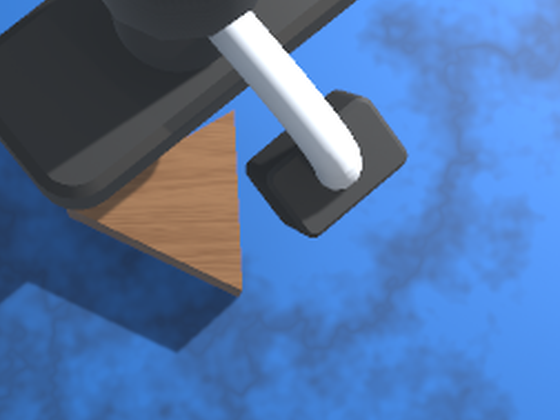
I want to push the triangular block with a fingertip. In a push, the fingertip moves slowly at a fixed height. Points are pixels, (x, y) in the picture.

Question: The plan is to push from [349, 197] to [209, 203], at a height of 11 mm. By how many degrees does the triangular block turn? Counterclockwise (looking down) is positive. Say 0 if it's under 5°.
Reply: 0
